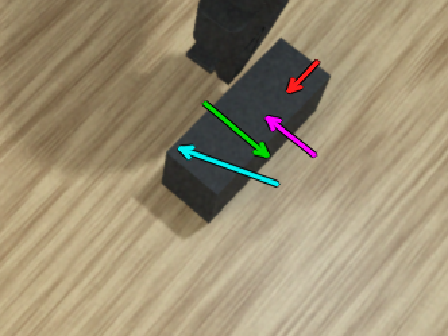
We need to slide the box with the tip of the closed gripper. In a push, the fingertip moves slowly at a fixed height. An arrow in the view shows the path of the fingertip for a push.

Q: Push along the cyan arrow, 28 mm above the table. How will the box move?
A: It slides, and turns clockwise by about 40° (seen from above).

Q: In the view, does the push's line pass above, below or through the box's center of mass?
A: Below it

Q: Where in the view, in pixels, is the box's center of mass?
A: (244, 130)

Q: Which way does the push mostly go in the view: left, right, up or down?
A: left
